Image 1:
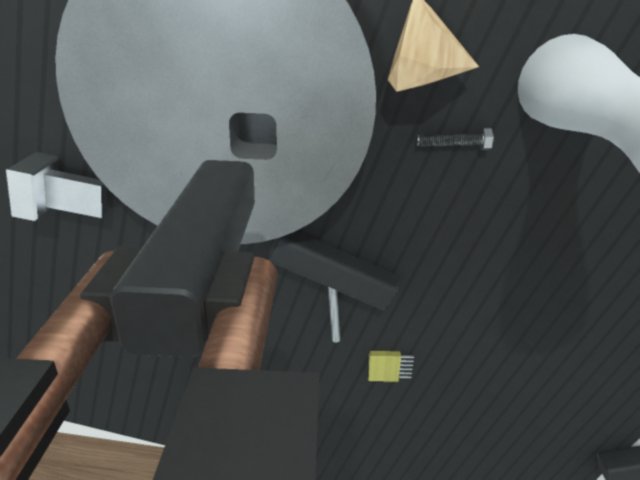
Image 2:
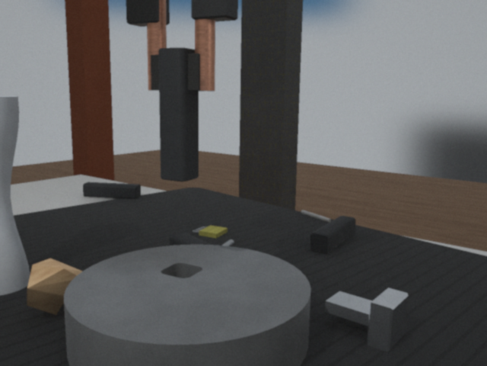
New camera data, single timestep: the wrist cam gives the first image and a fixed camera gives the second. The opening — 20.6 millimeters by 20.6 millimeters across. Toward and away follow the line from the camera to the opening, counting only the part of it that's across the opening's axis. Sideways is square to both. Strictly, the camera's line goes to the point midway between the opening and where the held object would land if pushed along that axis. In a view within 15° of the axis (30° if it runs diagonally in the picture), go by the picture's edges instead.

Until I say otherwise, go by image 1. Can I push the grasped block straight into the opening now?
Yes. It's lined up and straight, so push it straight in.
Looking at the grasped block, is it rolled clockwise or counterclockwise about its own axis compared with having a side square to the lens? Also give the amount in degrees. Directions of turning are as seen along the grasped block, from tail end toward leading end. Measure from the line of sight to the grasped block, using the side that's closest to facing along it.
27.3° counterclockwise
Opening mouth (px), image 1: (253, 136)
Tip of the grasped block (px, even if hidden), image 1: (228, 184)
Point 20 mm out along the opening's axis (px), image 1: (245, 151)
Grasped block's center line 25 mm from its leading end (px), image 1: (211, 219)
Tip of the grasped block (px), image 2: (179, 178)
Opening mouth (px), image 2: (181, 270)
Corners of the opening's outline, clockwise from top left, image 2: (157, 272), (178, 261), (205, 268), (186, 279)
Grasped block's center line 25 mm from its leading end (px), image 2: (179, 135)
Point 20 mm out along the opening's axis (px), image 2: (181, 238)
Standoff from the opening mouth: 56 mm
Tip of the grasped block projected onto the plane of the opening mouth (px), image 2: (180, 270)
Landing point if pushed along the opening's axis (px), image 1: (253, 134)
